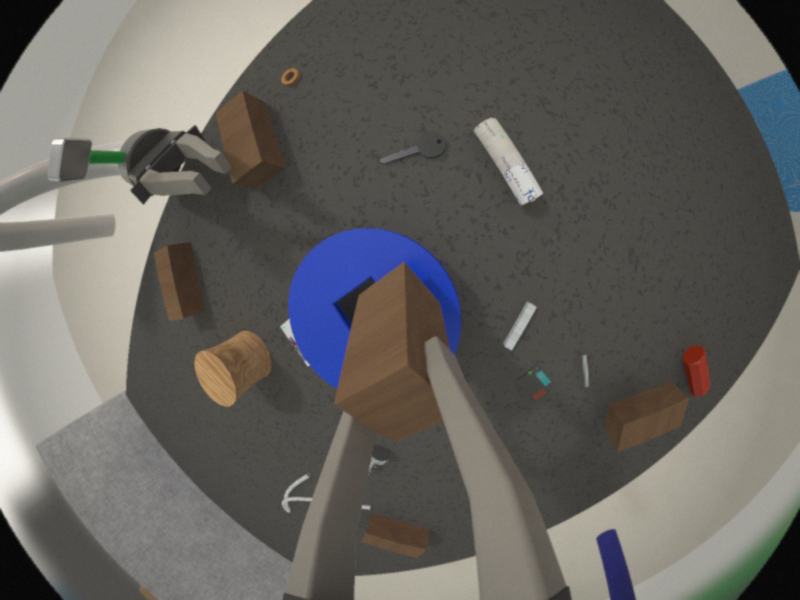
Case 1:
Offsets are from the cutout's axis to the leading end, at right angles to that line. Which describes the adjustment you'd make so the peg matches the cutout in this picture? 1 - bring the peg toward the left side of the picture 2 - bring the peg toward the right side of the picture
1
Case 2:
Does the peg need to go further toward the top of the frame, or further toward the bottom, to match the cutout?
Further toward the bottom
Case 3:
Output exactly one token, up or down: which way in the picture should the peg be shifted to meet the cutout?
down
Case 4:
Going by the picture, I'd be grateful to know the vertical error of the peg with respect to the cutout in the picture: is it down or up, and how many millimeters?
Up, 16.1 mm
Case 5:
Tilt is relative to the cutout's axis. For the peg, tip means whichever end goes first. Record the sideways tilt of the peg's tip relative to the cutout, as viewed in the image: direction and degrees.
Left, 11°
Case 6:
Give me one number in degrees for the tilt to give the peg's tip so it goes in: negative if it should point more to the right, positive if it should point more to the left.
-11°
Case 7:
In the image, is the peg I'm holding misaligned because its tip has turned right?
No
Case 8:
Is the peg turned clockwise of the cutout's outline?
No.
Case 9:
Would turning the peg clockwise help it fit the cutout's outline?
Yes.
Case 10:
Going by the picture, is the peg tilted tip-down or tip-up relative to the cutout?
tip-up
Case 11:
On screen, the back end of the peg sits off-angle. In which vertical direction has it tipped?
Down
